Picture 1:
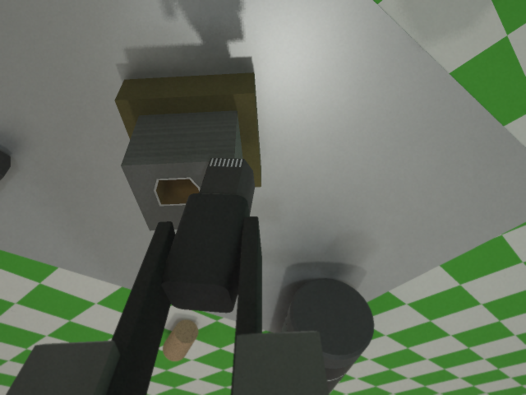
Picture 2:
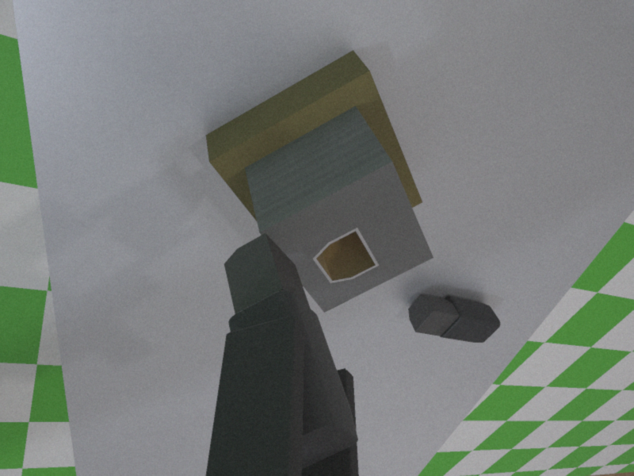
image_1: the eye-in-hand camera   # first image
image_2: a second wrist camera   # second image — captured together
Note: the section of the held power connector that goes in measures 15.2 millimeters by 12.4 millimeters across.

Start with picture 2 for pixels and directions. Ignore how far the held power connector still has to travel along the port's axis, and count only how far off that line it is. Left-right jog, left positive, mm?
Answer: -21.1 mm

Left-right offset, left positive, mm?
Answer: 21.1 mm

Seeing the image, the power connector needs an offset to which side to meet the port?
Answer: The right

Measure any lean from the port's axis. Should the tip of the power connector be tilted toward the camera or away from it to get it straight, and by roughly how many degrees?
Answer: Away from the camera, 7°

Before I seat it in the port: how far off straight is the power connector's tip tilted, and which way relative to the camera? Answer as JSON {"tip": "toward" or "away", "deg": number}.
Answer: {"tip": "toward", "deg": 7}

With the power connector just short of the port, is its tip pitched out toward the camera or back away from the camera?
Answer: Out toward the camera

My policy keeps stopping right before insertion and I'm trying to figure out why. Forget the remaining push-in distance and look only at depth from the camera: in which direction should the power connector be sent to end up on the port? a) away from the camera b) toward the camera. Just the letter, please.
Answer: a

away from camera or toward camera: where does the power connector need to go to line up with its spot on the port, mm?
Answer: away from camera, 17.1 mm

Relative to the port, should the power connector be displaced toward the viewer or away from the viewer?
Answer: Away from the viewer

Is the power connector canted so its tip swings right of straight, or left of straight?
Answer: Left
